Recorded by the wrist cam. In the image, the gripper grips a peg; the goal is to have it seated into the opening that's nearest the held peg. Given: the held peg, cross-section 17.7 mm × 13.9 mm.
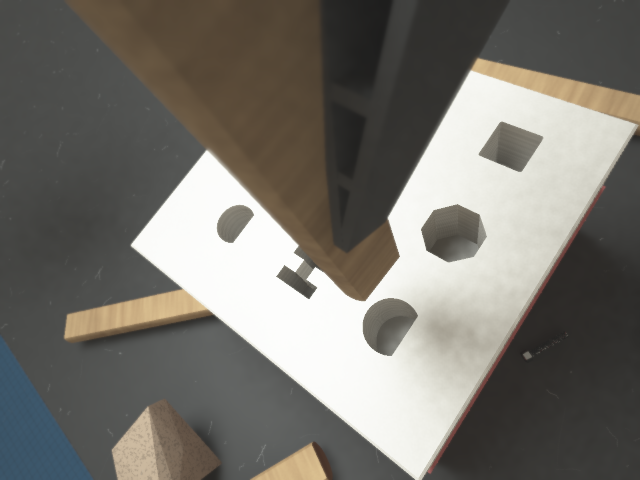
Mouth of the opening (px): (390, 326)
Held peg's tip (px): (367, 267)
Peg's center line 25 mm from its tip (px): (347, 234)
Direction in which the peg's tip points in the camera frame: [0.26, 0.33, 0.91]

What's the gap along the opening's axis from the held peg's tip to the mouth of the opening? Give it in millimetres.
Unclear when looking along the axis: roughly 21 to 36 mm. A look from the side would help.
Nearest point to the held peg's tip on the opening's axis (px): (373, 301)
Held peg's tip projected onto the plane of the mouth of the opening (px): (385, 298)

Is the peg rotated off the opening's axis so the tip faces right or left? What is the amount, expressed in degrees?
2° left

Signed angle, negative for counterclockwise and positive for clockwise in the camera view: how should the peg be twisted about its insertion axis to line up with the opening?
-4°

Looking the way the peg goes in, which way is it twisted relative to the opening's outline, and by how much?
Clockwise, 4°

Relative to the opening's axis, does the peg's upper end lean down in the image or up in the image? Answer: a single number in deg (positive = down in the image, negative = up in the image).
+3

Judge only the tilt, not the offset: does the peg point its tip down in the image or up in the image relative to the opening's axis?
Up

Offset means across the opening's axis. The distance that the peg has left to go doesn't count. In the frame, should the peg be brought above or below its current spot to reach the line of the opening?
Below

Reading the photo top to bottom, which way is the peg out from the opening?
Toward the top
